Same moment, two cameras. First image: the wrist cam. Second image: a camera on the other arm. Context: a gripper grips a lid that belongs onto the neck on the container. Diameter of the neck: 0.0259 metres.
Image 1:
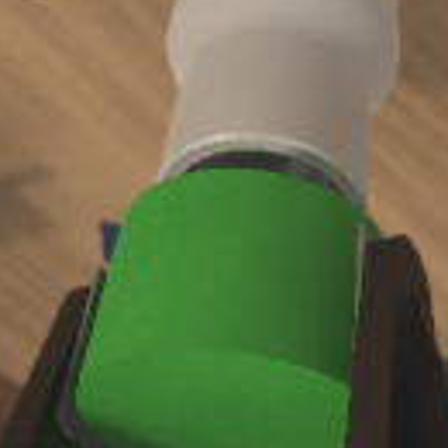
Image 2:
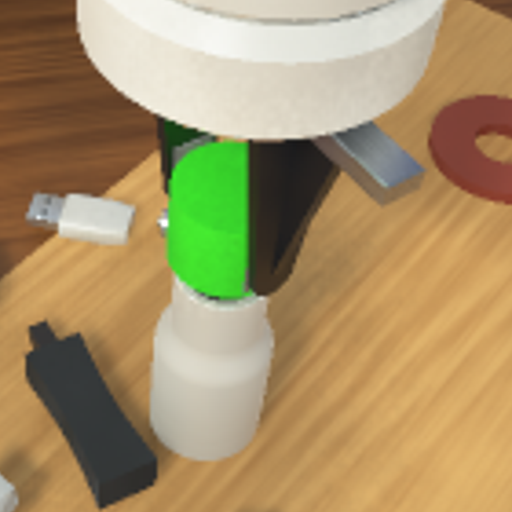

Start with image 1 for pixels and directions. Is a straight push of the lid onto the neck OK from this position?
Yes. It's lined up and straight, so push it straight on.
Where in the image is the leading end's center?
x=254, y=255
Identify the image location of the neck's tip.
x=260, y=208
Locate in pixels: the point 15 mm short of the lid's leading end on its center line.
x=240, y=359
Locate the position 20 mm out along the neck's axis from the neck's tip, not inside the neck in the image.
x=242, y=340
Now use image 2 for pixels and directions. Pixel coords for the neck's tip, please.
x=223, y=270
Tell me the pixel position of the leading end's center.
x=226, y=251
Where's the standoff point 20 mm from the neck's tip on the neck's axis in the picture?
x=230, y=218
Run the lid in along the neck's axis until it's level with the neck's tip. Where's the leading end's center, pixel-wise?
x=223, y=270
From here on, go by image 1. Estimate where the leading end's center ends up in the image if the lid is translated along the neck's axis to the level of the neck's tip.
x=260, y=208
